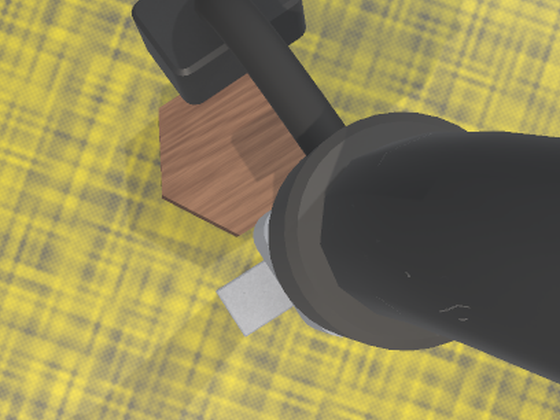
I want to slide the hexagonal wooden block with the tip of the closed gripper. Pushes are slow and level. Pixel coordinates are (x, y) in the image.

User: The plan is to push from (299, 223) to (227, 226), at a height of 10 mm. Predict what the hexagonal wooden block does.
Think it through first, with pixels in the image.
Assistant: In the image, it goes mostly left.
The center of mass is at (234, 151).
The push's line passes below the center of mass.
Pushing left, below the center of mass, turns it clockwise.
Answer: It slides, and turns clockwise by about 20° (seen from above).
